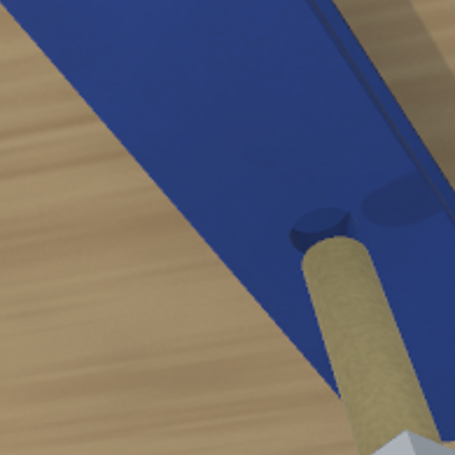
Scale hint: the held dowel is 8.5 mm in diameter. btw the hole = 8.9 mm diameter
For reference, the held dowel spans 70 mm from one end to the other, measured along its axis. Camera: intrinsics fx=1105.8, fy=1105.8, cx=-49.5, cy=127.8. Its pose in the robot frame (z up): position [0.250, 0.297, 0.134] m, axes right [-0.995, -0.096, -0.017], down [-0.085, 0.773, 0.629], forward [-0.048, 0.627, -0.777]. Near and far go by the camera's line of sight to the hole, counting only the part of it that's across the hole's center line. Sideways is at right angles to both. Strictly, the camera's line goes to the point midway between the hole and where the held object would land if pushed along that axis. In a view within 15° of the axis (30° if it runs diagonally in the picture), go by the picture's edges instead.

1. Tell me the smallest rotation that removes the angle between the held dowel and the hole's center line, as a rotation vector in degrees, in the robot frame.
[-5, -3, 0]
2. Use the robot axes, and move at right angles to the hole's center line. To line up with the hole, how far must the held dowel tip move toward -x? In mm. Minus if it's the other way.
-0.6
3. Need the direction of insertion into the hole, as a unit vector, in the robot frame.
[0.00, 0.00, -1.00]
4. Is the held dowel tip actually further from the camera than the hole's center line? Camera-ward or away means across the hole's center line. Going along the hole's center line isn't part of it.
yes
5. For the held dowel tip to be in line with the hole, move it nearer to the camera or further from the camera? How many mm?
nearer, 1.0 mm
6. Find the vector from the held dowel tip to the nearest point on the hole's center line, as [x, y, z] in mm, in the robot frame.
[0.6, -0.8, 0.0]
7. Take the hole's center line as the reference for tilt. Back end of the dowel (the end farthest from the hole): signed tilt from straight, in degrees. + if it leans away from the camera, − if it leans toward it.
-6°
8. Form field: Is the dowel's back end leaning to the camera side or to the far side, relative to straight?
The back end leans 6° to the camera side.
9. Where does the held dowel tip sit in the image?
[335, 262]
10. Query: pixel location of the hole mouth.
[323, 232]
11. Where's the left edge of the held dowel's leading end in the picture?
[303, 271]
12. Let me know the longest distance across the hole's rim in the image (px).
69 px
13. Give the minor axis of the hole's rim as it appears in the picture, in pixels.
46 px
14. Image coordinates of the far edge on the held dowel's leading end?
[343, 285]
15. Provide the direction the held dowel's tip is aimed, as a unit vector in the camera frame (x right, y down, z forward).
[0.07, -0.55, 0.83]
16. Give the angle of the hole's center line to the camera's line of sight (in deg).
47°
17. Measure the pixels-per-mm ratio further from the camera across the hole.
5.3
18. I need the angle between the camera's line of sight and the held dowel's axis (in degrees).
42°
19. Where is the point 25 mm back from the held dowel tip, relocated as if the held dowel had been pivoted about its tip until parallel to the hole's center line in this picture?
[392, 424]
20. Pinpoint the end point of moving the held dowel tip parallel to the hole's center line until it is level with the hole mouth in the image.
[326, 236]
